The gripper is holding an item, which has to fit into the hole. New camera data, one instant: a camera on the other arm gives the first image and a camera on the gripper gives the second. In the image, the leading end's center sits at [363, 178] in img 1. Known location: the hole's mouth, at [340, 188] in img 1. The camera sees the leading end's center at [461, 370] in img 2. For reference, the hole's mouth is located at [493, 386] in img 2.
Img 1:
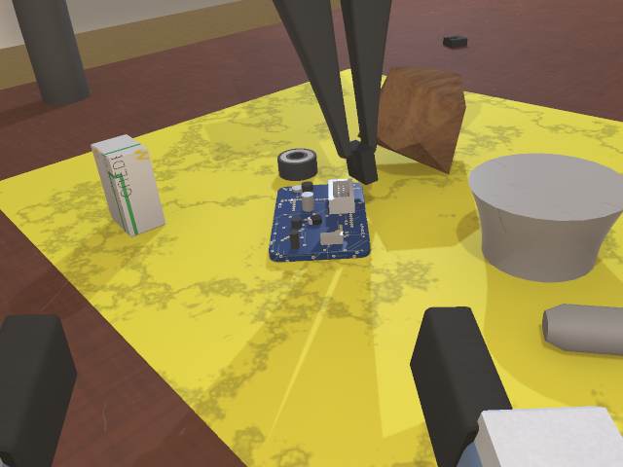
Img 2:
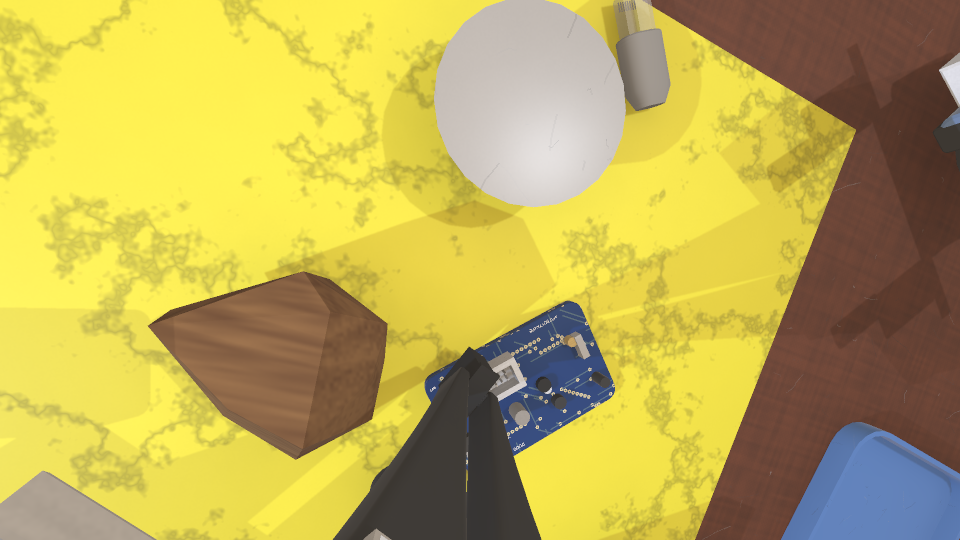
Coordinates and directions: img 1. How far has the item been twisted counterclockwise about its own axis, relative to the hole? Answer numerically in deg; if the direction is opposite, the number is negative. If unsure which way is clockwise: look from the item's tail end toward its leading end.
+26
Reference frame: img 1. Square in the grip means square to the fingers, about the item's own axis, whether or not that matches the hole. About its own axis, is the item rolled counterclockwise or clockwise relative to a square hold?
counterclockwise
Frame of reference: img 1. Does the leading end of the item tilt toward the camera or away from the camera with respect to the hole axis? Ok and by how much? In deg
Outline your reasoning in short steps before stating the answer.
Leading end at [363, 178]
10 mm back along its center line: [360, 160]
If it were straight, that would be at [362, 160]
The difference has a component of 0.3 px away from the camera
At about 0.78 px/mm, that's 0.3 / 0.78 = 0.4 mm
Its tail end leans asin(0.4 / 10) = 2° that way, so its leading end points toward the camera
Answer: toward, 2°
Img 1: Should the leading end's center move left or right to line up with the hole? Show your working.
Leading end at [363, 178], hole at [340, 188]
Gap along the axis ≈ 1.2 mm
Pushed straight in, it lands at [363, 180]
Its miss has a component of 22.9 px right
Scale that way ≈ 1.94 px/mm
Offset = 22.9 / 1.94 = 11.8 mm
Answer: left
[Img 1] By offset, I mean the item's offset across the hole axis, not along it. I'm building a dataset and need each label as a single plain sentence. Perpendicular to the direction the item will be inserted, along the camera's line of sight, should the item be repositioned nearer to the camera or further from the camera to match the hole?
It should be repositioned nearer to the camera.
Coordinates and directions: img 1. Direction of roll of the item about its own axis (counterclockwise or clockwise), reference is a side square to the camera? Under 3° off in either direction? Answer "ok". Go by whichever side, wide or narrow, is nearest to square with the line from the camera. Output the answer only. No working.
counterclockwise
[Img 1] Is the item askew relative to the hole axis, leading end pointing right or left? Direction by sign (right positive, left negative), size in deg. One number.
+7
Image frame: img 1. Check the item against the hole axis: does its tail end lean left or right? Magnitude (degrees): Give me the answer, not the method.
left, 7°
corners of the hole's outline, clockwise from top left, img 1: [332, 181], [348, 180], [349, 196], [333, 197]
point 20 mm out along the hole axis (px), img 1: [338, 152]
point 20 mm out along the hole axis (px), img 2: [509, 407]
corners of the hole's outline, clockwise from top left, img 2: [467, 389], [510, 364], [519, 383], [476, 407]
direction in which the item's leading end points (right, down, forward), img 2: [-0.24, -0.22, 0.95]
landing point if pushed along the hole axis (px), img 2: [460, 369]
